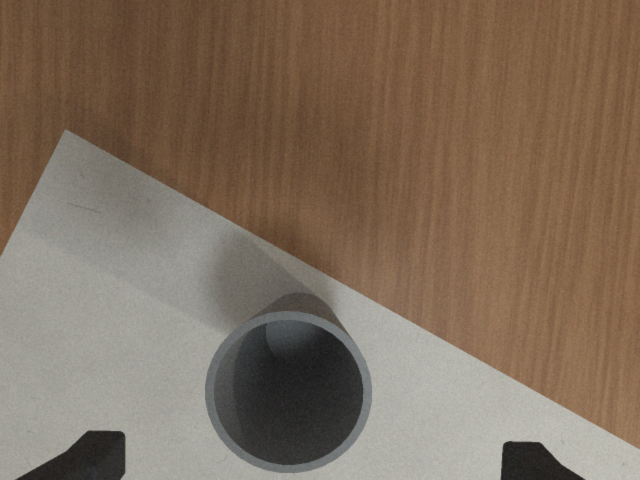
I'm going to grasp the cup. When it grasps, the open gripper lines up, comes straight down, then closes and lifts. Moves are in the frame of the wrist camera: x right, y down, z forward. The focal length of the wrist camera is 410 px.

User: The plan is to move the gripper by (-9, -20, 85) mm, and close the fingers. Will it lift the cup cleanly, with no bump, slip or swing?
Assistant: Yes.

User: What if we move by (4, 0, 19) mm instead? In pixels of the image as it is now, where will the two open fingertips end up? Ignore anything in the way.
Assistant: (168, 421) and (487, 429)

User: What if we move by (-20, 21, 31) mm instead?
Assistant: (111, 466) and (403, 474)

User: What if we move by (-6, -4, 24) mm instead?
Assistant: (142, 401) and (448, 409)

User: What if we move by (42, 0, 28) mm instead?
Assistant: (291, 409) and (588, 416)

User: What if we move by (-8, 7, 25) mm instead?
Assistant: (138, 434) and (442, 442)
